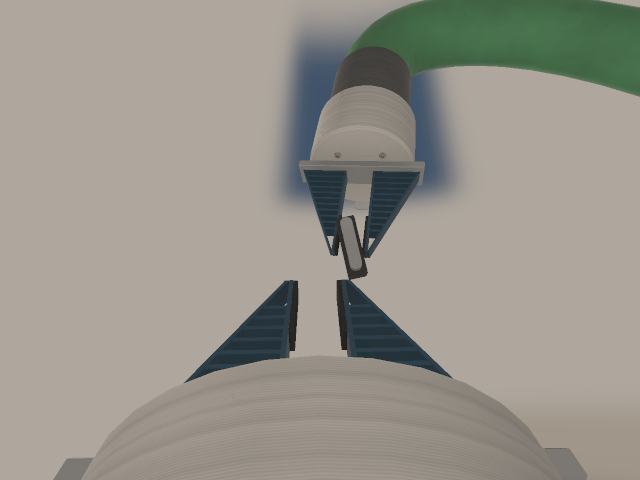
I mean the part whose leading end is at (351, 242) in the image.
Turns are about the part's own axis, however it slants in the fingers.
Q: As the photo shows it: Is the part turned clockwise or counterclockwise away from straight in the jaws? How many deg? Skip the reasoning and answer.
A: counterclockwise, 17.5°

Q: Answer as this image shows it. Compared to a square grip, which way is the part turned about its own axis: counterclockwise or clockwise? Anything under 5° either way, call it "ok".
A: counterclockwise
